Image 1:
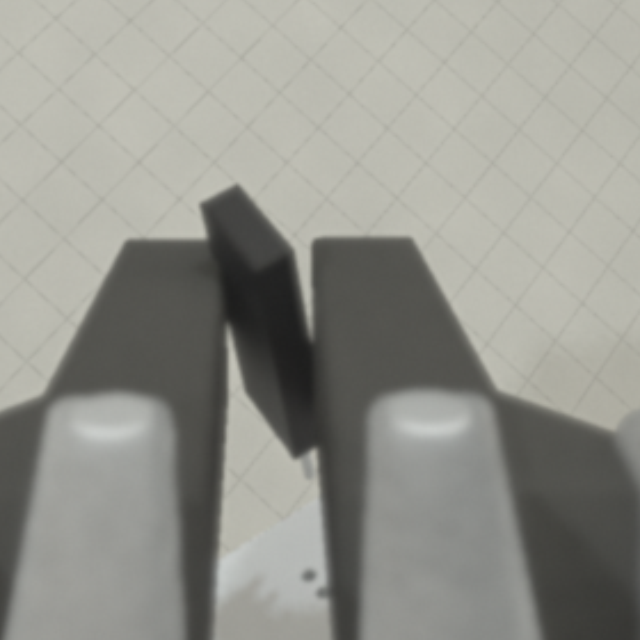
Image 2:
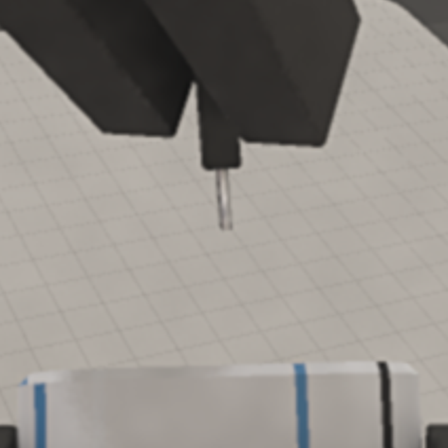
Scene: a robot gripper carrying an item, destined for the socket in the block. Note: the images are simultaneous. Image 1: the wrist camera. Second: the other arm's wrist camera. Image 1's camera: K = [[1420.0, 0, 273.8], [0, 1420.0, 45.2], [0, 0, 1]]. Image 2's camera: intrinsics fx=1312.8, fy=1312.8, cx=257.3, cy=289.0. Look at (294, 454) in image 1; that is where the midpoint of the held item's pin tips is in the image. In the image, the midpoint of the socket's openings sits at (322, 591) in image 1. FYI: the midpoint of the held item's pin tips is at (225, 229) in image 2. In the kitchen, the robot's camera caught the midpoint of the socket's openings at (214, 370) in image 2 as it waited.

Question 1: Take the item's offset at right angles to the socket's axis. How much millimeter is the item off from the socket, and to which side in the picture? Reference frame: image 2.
1.5 mm to the right

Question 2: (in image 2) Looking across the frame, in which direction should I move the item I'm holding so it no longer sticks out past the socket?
To the left.

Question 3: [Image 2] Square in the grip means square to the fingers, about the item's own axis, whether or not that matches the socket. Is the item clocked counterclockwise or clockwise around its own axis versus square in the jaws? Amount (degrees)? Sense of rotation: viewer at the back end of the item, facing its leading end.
counterclockwise, 31°

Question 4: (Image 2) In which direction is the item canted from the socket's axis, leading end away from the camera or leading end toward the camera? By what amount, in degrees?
away, 13°

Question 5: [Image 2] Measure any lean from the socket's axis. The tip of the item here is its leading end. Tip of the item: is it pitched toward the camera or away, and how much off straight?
Away, 13°

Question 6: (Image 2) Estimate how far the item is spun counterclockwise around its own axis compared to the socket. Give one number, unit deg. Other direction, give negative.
-3

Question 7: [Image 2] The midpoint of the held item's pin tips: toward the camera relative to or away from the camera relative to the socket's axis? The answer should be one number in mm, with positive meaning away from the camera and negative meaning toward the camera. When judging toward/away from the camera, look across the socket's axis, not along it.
3.1

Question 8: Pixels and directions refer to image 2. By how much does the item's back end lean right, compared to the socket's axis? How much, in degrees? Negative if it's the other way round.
-3

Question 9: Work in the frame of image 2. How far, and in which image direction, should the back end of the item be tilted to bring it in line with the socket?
3° to the right

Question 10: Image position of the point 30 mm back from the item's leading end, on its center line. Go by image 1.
(248, 237)

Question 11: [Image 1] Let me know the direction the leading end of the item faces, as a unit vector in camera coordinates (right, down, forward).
[0.13, 0.75, 0.65]

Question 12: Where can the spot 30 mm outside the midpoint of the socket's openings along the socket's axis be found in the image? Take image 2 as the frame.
(205, 62)

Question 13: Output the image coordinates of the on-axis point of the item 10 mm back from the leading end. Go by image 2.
(218, 126)

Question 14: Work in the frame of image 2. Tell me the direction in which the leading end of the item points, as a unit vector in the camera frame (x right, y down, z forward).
[0.07, 0.99, 0.10]

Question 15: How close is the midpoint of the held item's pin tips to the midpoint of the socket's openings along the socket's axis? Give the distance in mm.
14.1 mm

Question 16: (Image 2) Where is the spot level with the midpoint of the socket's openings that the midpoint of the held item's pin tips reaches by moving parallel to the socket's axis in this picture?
(230, 372)

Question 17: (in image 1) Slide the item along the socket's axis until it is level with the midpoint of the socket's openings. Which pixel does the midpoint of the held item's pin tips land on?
(321, 561)
